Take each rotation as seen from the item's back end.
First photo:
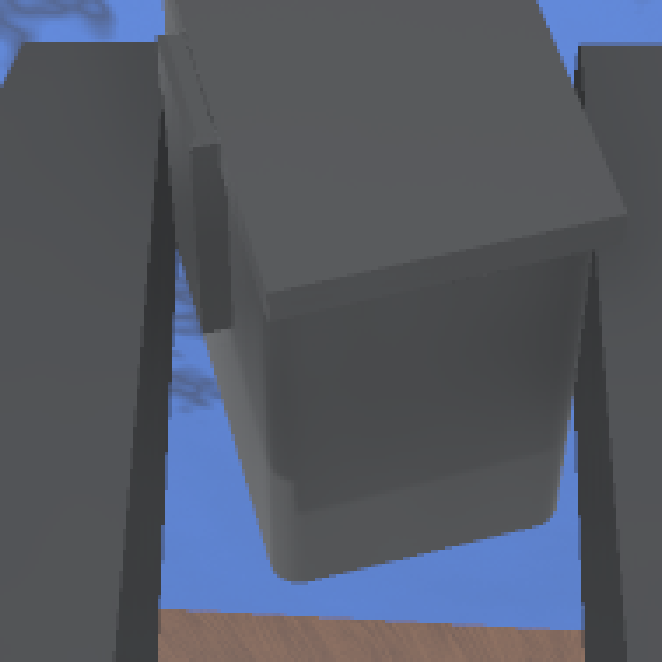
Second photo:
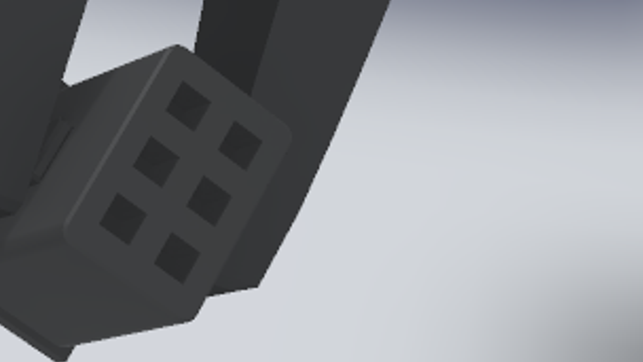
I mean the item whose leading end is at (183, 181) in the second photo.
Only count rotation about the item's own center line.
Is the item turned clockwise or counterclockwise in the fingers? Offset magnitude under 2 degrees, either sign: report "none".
Counterclockwise
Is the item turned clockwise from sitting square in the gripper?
No
